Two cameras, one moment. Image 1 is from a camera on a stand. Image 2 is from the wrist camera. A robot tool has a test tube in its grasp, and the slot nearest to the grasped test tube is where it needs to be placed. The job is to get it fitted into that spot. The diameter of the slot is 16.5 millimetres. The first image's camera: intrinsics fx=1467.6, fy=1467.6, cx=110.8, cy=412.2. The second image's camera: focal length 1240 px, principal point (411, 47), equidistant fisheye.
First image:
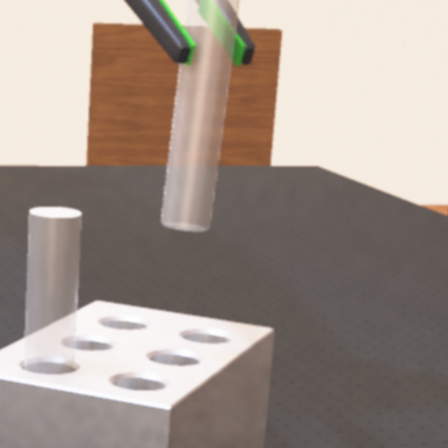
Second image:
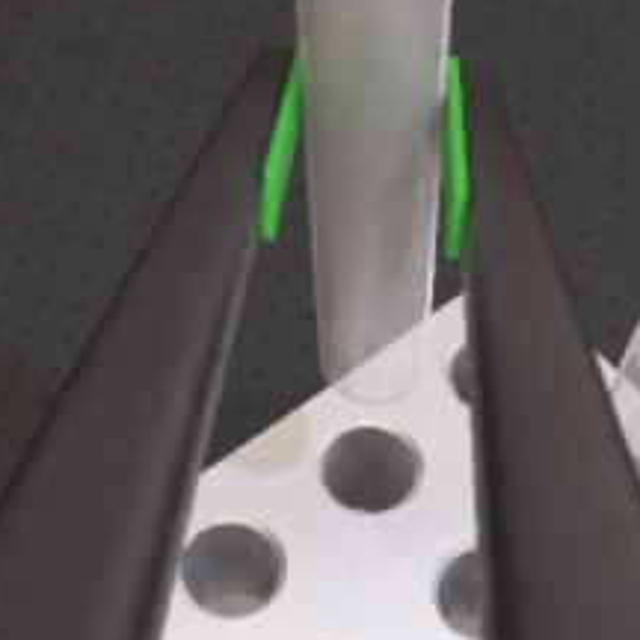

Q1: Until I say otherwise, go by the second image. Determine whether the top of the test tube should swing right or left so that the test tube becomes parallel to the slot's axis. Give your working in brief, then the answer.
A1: Bottom at (373, 359)
50 mm back along its center line: (373, 133)
If it were straight, that would be at (402, 135)
The difference has a component of 28.6 px left
At about 9.05 px/mm, that's 28.6 / 9.05 = 3.2 mm
Its top leans asin(3.2 / 50) = 4° that way, so its bottom points right
=> right
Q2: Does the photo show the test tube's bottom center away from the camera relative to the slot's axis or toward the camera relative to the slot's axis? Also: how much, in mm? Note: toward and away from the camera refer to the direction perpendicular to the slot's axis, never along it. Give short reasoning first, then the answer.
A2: The second image: bottom at (373, 359), slot at (369, 465)
The first image: bottom at (185, 226), slot at (175, 357)
Let g be the gap along the axis, d the offset away from the second image's camera, and s the offset to the right in the second image
s ≈ -1.5 mm
In the second image it looks 15.1 mm out along the axis: 0.42 g + 0.91 d + 0.01 s = 15.1
In the first image it looks 40.8 mm out along the axis: 0.96 g - 0.26 d - 0.11 s = 40.8
Solving: g = 41.6 mm, d = -2.6 mm
=> toward, 2.6 mm
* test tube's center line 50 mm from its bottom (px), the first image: (205, 62)
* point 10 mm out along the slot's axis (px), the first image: (177, 327)
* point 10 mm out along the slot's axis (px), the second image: (372, 440)
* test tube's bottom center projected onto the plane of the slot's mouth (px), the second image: (358, 478)
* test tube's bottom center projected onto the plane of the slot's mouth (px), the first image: (176, 354)
